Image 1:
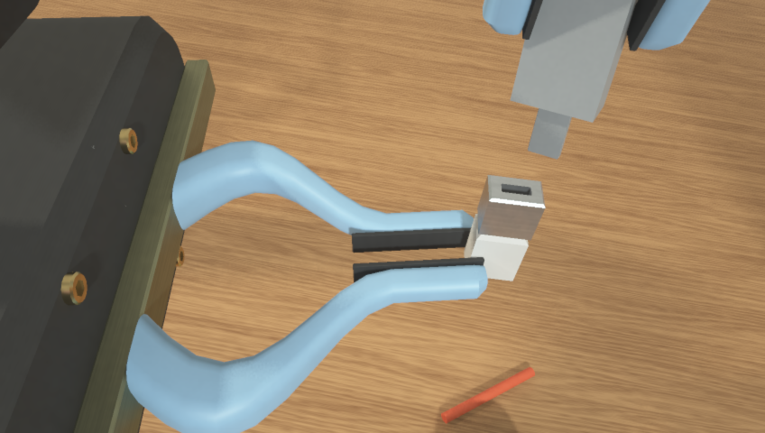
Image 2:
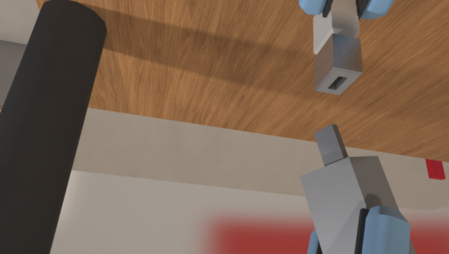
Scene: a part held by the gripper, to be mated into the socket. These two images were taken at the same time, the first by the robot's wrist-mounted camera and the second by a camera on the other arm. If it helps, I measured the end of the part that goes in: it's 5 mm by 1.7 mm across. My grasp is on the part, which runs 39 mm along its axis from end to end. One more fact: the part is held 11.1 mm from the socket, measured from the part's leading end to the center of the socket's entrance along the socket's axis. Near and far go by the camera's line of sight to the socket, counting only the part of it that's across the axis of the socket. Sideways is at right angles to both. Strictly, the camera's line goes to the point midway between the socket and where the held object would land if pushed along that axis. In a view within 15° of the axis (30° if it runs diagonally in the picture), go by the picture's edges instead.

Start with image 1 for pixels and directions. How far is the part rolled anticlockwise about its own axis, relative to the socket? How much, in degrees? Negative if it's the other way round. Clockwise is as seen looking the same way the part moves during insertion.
-25
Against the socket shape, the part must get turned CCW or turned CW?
CCW
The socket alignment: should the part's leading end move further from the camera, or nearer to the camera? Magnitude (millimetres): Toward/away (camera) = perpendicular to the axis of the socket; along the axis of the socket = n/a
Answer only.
further, 2 mm
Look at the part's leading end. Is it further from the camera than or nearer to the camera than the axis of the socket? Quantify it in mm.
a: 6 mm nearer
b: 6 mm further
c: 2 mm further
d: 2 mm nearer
d
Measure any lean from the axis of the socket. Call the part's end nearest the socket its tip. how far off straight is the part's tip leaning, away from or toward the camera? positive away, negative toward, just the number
-18°
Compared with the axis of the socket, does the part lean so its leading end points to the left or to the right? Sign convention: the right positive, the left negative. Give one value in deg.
5
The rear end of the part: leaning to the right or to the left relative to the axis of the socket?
left
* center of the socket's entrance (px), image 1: (516, 189)
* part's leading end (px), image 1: (543, 153)
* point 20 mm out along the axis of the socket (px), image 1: (551, 96)
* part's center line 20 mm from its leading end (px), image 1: (580, 23)
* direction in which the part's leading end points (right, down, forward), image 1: [-0.13, 0.86, 0.49]
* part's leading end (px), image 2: (324, 128)
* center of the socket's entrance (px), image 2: (337, 83)
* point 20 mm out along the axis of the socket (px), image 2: (341, 169)
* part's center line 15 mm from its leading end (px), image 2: (349, 199)
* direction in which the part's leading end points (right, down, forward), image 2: [-0.22, -0.92, 0.33]
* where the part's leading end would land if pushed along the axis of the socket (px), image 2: (323, 83)
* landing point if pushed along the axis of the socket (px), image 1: (524, 201)
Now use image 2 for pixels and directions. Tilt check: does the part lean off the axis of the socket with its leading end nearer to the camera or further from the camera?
nearer
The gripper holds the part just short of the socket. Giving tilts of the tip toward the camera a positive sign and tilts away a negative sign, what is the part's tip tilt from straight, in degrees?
+9°
